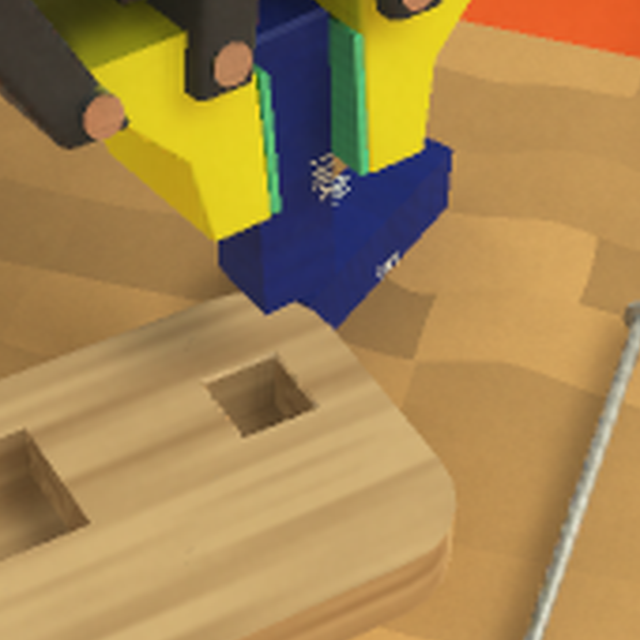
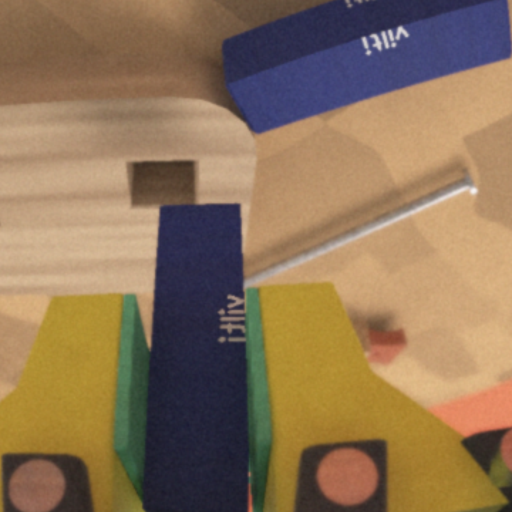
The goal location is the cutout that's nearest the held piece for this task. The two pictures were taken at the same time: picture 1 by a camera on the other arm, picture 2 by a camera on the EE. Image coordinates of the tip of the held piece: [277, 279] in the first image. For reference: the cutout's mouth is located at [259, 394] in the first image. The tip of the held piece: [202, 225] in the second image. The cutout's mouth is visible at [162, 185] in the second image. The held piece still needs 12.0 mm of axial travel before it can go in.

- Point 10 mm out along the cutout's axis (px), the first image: [259, 335]
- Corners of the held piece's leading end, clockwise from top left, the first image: [226, 273], [287, 243], [328, 285], [267, 315]
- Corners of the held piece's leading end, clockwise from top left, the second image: [165, 204], [236, 202], [236, 245], [171, 246]
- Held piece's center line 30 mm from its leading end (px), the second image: [199, 447]
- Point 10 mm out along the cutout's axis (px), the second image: [161, 238]
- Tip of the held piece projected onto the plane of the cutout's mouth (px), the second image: [199, 160]
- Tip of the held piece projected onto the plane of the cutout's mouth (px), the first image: [276, 351]
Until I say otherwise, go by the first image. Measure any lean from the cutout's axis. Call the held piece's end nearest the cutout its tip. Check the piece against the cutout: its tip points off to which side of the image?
Right
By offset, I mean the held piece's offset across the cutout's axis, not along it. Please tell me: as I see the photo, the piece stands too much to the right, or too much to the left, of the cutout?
Too much to the right
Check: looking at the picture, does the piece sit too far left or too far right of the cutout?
Too far right
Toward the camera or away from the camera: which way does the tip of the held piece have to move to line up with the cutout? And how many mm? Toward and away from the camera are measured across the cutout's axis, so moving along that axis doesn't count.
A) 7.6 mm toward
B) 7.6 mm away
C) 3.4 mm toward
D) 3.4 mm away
A
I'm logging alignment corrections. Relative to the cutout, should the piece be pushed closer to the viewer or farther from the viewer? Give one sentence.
It should be pushed closer to the viewer.
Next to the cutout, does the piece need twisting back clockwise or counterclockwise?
clockwise
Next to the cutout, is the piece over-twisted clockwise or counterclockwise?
counterclockwise
